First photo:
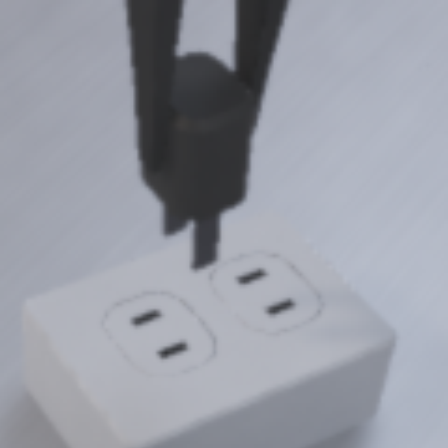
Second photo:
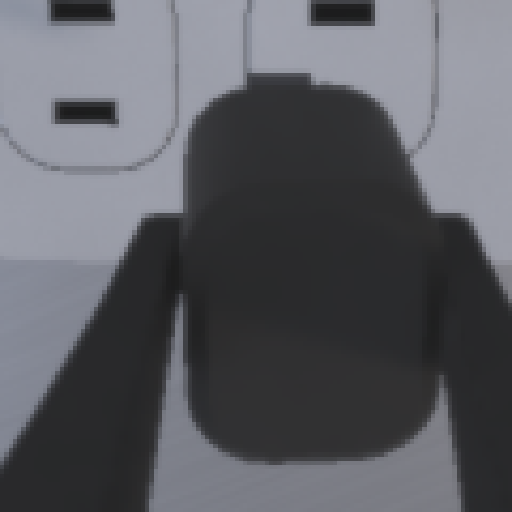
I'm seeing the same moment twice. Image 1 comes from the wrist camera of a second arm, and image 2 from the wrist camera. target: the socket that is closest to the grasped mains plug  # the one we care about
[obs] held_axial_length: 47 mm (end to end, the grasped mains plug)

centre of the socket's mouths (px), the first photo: (159, 333)
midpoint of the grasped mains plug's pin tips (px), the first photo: (189, 249)
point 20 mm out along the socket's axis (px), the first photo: (164, 271)
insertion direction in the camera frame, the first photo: [0.00, 0.61, 0.79]
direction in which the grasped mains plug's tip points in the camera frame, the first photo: [0.04, 0.55, 0.84]
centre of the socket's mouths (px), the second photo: (341, 63)
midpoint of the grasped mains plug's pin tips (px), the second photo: (279, 137)
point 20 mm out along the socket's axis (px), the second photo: (346, 121)
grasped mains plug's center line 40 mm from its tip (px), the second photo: (309, 300)
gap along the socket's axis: 23 mm
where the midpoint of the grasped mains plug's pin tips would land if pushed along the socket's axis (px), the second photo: (283, 68)
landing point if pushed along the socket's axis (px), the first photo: (182, 322)

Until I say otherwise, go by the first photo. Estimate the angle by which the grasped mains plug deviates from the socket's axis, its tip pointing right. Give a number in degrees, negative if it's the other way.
1.9

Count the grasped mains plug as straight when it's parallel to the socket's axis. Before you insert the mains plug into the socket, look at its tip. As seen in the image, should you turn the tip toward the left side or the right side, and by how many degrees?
The left side, 1.9 degrees

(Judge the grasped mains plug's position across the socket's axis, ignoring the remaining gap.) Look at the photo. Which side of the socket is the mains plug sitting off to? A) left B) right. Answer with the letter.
B

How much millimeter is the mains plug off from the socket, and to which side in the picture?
5 mm to the right

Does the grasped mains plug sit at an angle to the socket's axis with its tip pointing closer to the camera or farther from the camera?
farther

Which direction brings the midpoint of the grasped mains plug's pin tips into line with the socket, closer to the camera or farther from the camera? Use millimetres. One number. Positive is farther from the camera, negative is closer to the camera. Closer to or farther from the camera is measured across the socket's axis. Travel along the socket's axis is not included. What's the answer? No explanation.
-4

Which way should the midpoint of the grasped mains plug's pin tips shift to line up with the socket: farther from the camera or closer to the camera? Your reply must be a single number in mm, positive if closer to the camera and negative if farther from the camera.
4

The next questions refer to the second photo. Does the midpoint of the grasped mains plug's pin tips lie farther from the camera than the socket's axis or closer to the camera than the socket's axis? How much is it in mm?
0 mm
